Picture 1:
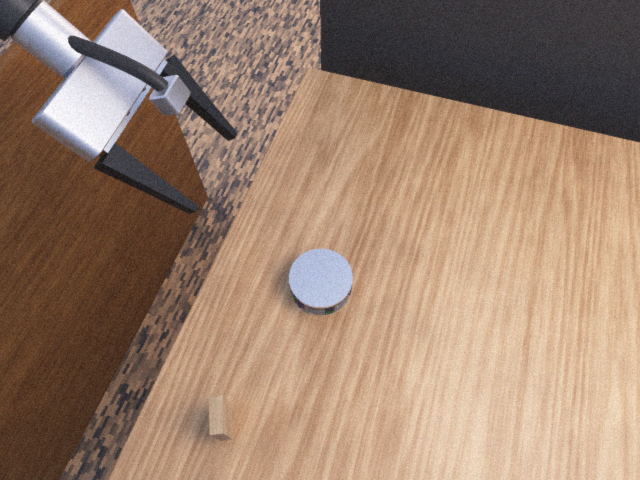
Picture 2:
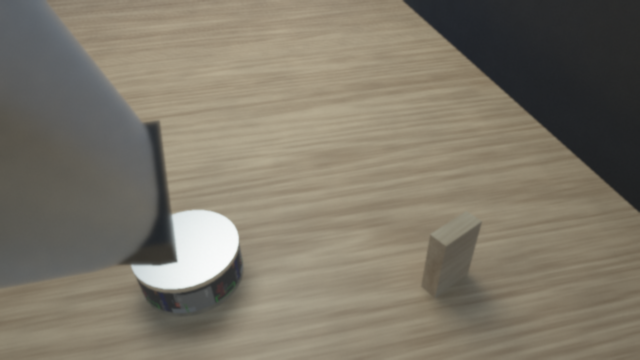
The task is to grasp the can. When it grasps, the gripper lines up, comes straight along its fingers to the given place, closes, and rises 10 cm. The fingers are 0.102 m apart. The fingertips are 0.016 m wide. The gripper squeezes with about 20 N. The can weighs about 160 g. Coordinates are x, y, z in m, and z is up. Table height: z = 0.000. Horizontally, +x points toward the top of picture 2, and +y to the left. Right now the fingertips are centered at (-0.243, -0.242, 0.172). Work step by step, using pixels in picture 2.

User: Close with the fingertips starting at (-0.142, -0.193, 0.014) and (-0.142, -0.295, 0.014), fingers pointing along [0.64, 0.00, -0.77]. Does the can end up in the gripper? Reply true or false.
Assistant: Open fingertips: (114, 303) and (245, 300)
Their height above the table: 0.014 m
Way in: clear.
The fingers overlap it by 0.015 m from their tips.
They meet a corner or a slope.
That's too steep for friction to hold.
Answer: false
